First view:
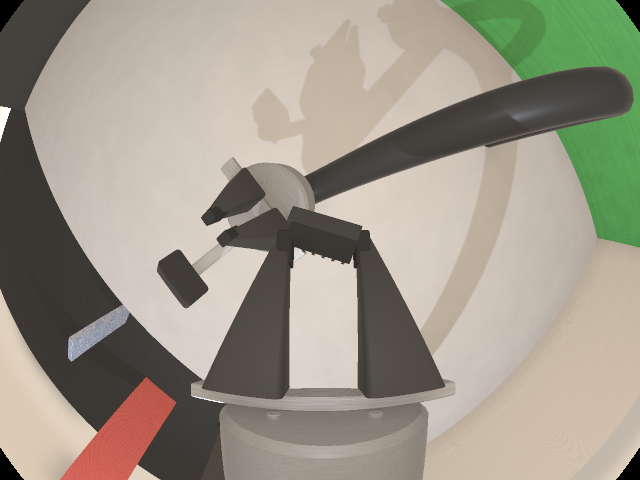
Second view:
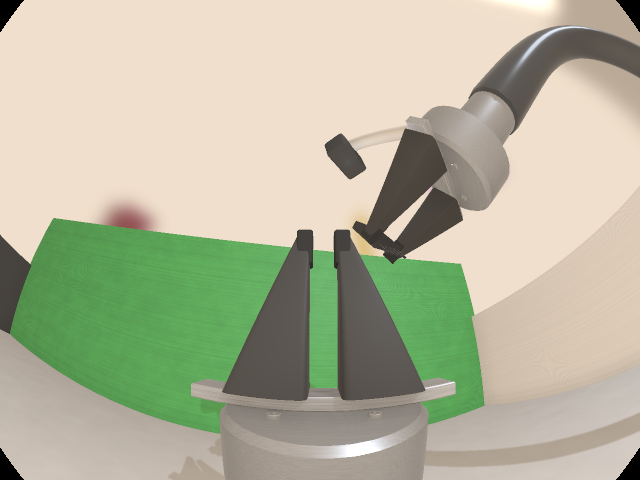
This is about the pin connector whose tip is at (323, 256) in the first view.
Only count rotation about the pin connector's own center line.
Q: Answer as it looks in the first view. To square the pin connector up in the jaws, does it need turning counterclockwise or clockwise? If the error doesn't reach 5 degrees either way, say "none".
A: counterclockwise
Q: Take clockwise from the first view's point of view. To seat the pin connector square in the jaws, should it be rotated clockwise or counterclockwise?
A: counterclockwise
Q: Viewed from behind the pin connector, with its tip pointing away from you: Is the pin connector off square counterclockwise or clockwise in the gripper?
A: clockwise
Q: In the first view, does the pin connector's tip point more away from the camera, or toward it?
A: away
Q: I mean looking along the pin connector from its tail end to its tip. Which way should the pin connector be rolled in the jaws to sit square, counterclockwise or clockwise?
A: counterclockwise
